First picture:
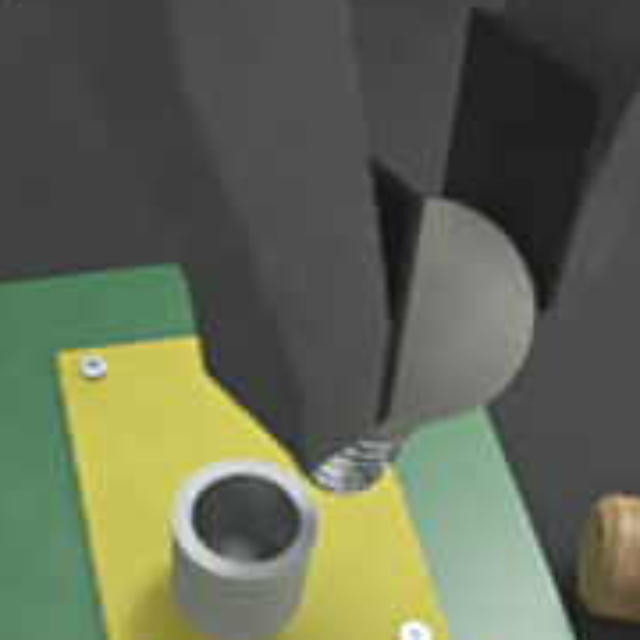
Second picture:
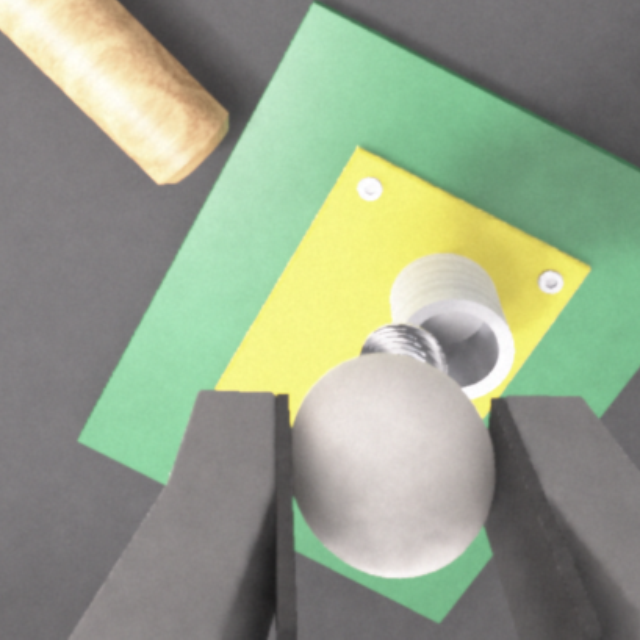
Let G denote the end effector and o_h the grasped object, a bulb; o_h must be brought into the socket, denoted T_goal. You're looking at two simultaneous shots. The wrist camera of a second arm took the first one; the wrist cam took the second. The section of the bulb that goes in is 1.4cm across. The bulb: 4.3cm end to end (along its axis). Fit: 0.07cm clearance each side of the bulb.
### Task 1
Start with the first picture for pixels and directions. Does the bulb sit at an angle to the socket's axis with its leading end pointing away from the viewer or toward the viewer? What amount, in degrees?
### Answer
Away, 1 degree

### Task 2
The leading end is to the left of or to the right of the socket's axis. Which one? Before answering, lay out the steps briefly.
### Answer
Leading end at [334, 454], socket at [245, 517]
Gap along the axis ≈ 11.7 mm
Pushed straight in, it lands at [323, 506]
Its miss has a component of 75.1 px to the right
Scale that way ≈ 7.3 px/mm
Offset = 75.1 / 7.3 = 10.3 mm
Answer: Right

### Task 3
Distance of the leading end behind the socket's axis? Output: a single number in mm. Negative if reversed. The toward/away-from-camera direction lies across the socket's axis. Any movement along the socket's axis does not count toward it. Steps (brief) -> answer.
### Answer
The first picture: leading end at [334, 454], socket at [245, 517]
The second picture: leading end at [402, 362], socket at [454, 350]
Let g be the gap along the axis, d the offset away from the first picture's camera, and s the offset to the right in the first picture
s ≈ 10.3 mm
In the first picture it looks 9.7 mm out along the axis: 0.59 g + 0.81 d - 0.04 s = 9.7
In the second picture it looks -8.4 mm across the axis (right is positive): -0.88 d - 0.47 s = -8.4
Solving: g = 11.6 mm, d = 4.0 mm
Answer: +4.0
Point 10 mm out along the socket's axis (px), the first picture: [251, 472]
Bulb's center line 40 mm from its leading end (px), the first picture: [456, 251]
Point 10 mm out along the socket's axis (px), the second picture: [462, 386]
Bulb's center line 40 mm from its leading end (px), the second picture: [382, 506]
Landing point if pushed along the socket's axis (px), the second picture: [397, 322]

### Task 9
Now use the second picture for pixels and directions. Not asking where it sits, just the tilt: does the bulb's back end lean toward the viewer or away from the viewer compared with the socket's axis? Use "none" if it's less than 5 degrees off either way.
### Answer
Toward

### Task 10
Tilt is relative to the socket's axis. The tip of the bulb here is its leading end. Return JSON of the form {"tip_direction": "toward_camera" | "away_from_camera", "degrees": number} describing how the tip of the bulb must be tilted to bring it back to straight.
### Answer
{"tip_direction": "toward_camera", "degrees": 12}

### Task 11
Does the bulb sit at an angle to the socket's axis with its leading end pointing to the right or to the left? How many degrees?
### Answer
Right, 5 degrees

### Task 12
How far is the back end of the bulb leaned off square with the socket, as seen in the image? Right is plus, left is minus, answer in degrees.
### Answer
-5°
